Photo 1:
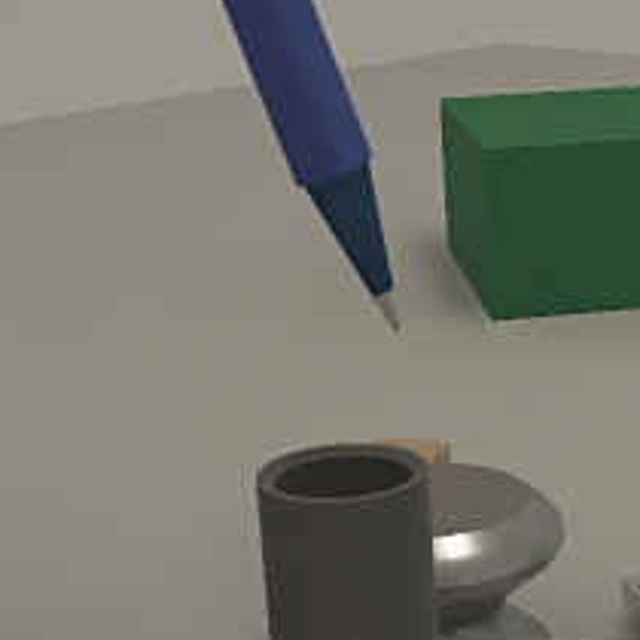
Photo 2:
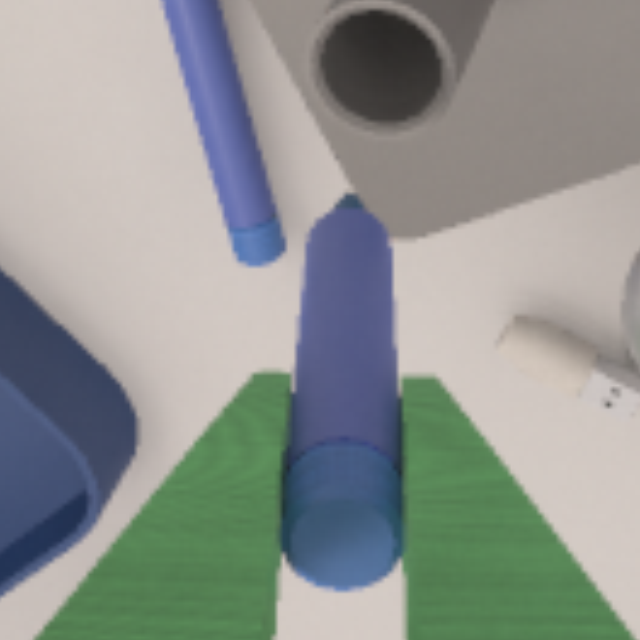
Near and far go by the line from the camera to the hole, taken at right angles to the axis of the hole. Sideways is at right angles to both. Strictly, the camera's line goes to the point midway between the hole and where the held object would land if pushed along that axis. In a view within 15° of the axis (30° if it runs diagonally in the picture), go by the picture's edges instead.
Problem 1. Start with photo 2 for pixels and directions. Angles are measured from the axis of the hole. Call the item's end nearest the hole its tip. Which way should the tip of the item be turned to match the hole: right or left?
Right
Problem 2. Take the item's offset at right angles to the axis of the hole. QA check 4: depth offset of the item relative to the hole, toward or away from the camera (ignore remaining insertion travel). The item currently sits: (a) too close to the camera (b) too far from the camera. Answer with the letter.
b
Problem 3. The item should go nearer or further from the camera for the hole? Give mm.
Nearer, 9.9 mm.
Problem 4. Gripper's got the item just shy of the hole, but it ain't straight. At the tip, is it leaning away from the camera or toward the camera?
Away
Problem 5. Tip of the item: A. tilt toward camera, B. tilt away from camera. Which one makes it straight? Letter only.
A
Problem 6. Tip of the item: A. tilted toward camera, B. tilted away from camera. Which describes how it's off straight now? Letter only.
B
